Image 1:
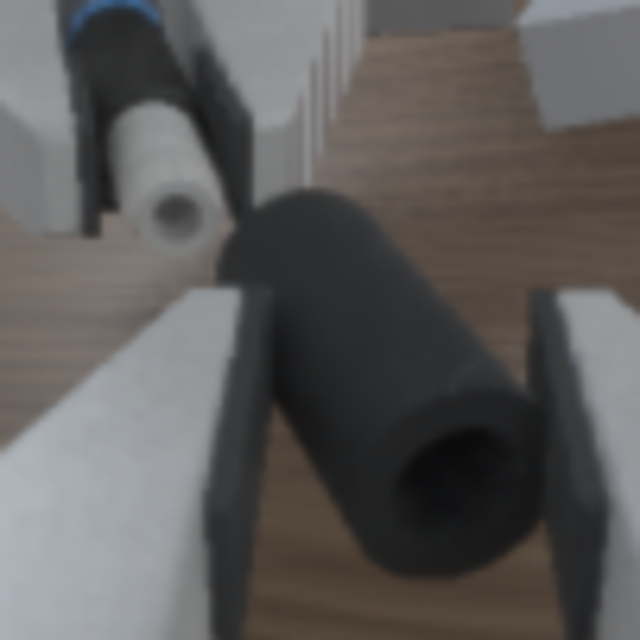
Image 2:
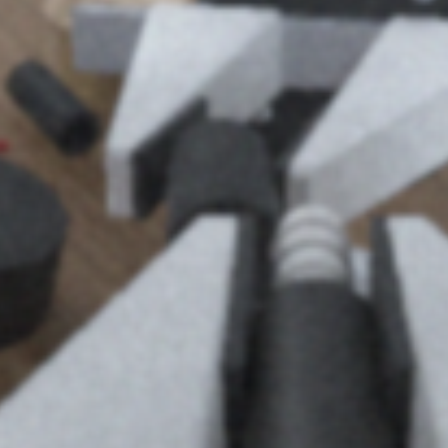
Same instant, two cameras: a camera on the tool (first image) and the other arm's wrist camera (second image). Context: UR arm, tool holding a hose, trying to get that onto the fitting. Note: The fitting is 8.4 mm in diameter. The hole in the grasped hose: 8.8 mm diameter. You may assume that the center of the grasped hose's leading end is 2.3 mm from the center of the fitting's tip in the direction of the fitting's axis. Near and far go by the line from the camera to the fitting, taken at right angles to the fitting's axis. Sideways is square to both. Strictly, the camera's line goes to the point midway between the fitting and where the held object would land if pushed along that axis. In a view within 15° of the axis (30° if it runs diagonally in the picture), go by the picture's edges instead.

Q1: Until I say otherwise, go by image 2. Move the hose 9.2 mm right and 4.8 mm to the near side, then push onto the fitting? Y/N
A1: No. Tilt the hose's rear end 5° right and 4° to the near side, pivoting on its leading end. Then make that move, and push it straight on.

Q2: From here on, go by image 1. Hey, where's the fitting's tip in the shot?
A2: (177, 218)

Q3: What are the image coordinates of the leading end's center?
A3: (300, 269)

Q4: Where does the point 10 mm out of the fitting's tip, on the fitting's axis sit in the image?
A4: (193, 264)

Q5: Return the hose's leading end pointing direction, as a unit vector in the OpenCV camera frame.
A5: [-0.36, -0.29, 0.89]

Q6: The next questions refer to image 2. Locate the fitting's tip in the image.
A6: (311, 233)

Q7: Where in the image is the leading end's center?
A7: (227, 257)

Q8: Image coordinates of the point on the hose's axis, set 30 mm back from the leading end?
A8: (220, 172)

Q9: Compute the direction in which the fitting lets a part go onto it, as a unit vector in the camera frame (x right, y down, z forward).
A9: [0.02, 0.29, -0.96]

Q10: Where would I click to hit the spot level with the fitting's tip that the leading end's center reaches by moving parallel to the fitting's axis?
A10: (226, 267)

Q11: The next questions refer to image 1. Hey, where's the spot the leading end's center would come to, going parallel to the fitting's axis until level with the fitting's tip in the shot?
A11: (294, 258)

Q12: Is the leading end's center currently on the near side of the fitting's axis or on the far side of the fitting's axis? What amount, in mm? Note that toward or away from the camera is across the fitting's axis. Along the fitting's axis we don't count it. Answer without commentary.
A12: Far side, 7.4 mm

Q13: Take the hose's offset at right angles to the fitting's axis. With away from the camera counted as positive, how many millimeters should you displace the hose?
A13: -7.4 mm
